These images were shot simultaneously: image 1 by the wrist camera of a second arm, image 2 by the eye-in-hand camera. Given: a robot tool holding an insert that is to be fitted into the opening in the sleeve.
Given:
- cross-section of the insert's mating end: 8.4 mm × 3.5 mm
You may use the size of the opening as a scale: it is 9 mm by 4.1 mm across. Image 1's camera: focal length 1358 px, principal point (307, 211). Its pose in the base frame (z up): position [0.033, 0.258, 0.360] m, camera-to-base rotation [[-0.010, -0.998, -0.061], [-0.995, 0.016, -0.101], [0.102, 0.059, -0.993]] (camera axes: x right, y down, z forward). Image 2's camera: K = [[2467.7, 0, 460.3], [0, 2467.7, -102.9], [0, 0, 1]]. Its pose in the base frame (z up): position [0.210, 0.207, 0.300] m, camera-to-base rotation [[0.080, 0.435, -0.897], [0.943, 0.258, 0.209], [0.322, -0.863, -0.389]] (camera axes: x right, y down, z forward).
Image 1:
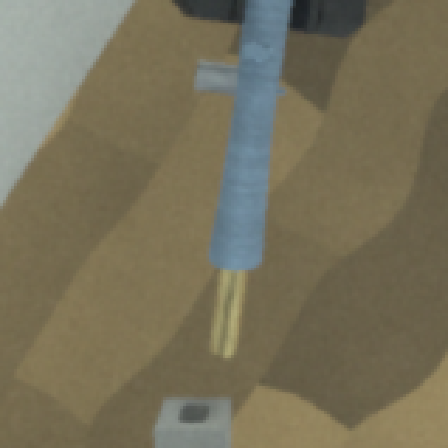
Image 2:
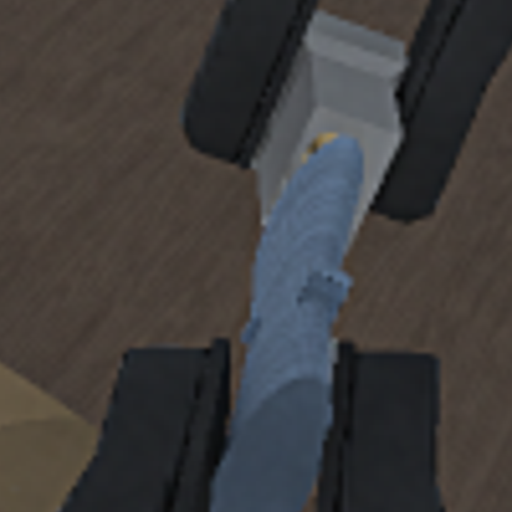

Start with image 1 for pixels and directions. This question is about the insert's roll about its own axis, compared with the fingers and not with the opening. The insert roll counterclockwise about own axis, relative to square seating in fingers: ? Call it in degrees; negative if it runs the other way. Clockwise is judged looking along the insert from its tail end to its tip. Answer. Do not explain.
-24.2
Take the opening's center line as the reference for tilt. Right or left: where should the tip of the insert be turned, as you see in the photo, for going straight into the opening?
right
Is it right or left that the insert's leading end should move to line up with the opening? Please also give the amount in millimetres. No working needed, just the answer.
Left, 4 mm
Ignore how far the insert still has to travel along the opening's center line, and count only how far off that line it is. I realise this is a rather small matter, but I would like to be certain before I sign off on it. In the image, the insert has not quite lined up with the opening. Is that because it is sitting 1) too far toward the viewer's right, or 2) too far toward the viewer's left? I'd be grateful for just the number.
1
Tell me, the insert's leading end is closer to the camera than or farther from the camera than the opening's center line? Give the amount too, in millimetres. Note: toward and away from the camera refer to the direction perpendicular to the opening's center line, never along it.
Closer, 6 mm
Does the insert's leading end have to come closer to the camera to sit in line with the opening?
No
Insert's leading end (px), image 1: (223, 348)
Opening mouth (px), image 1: (193, 413)
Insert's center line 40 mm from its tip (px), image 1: (261, 52)
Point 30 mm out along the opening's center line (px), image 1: (191, 201)
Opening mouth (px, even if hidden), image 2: (332, 180)
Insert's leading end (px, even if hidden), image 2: (317, 168)
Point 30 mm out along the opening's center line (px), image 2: (352, 328)
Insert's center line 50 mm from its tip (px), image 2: (271, 433)
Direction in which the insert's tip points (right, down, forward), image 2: [0.02, -0.31, 0.95]
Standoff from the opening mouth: 11 mm
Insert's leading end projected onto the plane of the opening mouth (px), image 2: (311, 121)
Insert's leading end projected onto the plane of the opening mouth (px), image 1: (224, 425)
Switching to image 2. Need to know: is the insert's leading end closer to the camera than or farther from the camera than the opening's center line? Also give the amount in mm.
Closer, 7 mm
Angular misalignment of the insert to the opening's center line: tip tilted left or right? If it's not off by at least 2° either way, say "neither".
Right
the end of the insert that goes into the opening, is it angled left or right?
right
